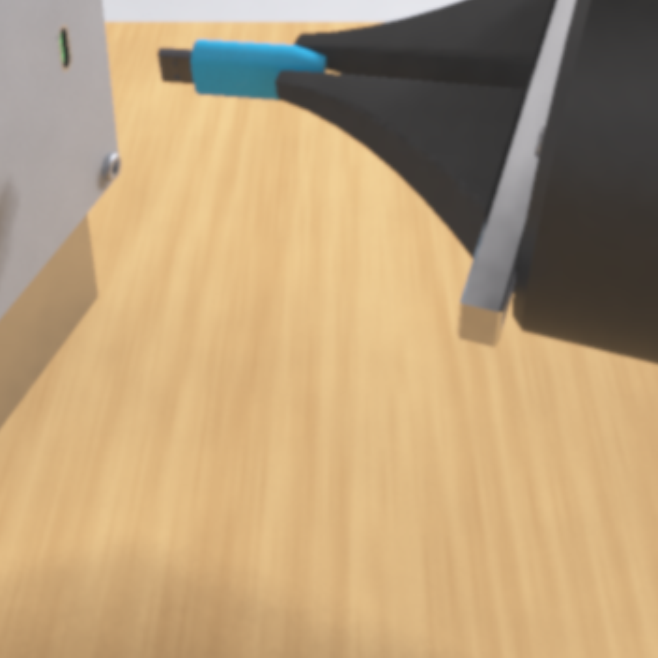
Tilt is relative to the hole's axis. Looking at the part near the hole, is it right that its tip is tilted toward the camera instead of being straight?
Yes
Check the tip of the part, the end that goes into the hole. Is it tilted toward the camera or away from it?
Toward the camera
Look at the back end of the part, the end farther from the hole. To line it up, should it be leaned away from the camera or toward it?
Toward it
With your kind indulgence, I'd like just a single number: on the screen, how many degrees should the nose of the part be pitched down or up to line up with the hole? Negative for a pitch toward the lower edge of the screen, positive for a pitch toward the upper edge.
+6°
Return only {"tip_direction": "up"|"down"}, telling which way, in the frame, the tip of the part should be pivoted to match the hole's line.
{"tip_direction": "up"}
